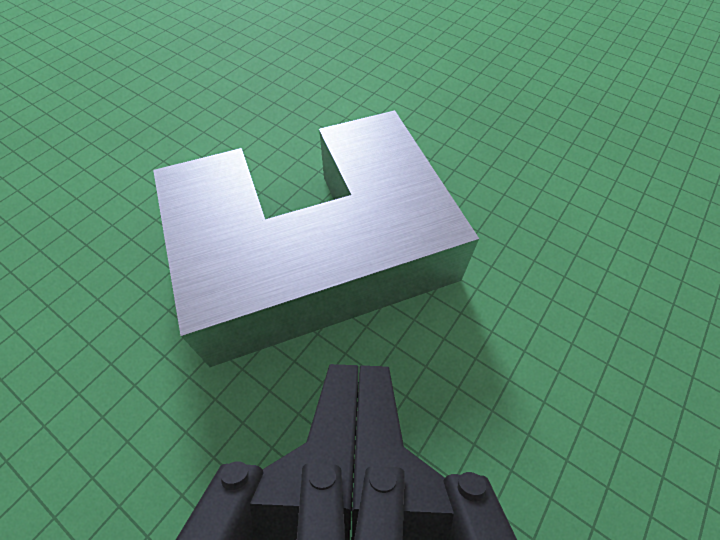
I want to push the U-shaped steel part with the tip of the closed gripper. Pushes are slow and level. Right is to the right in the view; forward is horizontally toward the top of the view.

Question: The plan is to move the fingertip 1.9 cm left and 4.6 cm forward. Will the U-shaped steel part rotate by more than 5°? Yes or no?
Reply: Yes
